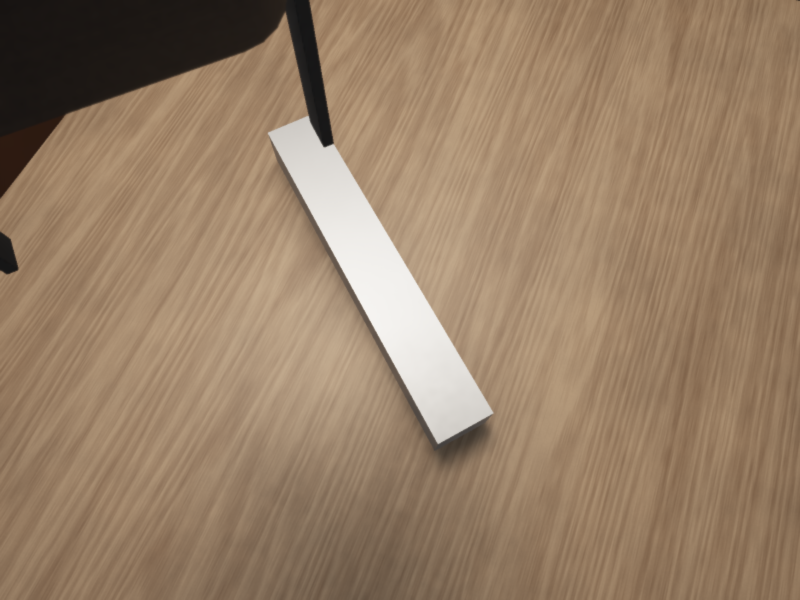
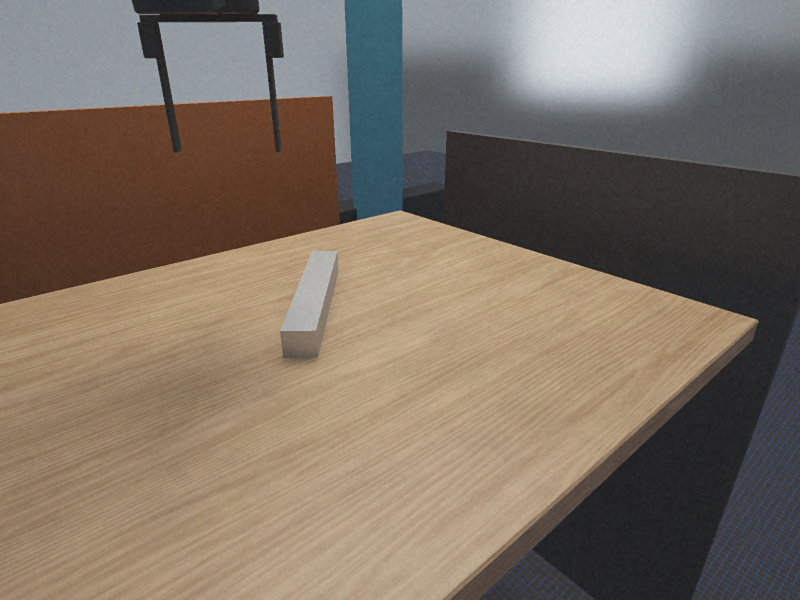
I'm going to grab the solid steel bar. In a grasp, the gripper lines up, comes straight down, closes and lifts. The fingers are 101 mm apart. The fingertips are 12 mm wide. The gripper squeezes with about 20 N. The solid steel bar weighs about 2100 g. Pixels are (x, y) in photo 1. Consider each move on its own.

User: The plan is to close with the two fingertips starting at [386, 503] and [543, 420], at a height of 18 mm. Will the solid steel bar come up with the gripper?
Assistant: No.

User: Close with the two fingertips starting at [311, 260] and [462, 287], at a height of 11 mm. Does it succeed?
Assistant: No.
